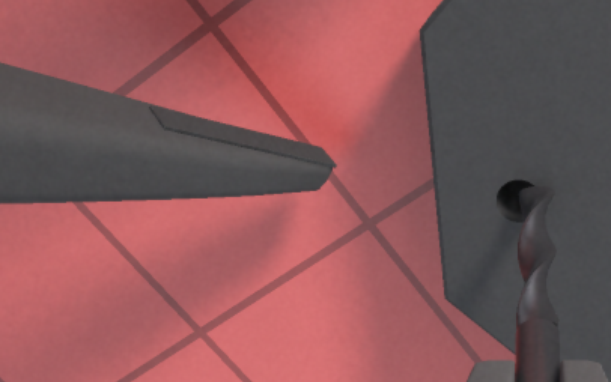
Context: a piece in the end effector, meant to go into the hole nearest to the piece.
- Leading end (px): (536, 193)
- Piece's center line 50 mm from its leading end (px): (537, 358)
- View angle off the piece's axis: 36°
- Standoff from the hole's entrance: 1.3 mm
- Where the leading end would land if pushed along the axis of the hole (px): (537, 191)
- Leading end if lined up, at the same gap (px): (518, 203)
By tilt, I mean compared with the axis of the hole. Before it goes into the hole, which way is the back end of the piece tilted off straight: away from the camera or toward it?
The back end is tilted 16° away from the camera.
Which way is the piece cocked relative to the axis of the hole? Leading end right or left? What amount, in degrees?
Left, 2°
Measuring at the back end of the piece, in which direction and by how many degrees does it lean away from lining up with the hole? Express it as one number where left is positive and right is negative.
-2°
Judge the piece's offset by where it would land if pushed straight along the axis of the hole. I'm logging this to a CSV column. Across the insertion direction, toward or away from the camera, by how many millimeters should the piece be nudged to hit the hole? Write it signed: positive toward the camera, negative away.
-2.6
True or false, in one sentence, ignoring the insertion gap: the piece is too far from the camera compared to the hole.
False, it is not too far from the camera.
